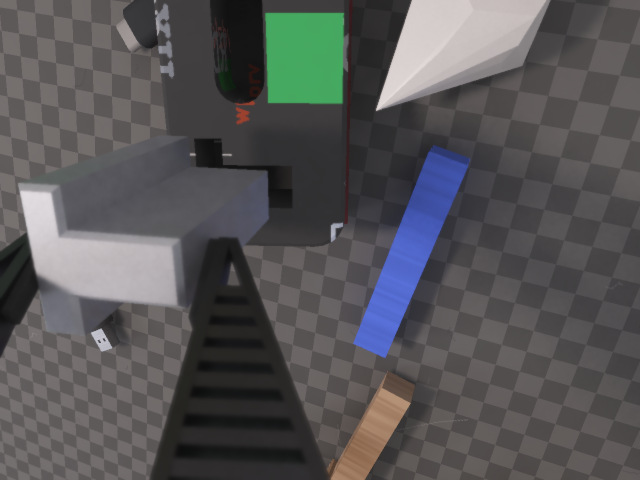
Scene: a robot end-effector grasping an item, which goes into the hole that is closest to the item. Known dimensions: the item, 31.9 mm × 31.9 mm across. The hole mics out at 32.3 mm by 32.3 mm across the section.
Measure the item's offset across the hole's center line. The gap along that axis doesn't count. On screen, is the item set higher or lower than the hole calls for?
higher
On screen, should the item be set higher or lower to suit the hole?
lower
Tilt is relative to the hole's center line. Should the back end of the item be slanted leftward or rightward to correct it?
It should be slanted rightward.
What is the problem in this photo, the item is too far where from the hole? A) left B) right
A
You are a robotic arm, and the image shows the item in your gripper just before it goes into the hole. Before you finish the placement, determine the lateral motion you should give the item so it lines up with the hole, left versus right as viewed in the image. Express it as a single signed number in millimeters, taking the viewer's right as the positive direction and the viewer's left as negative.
+3.7 mm
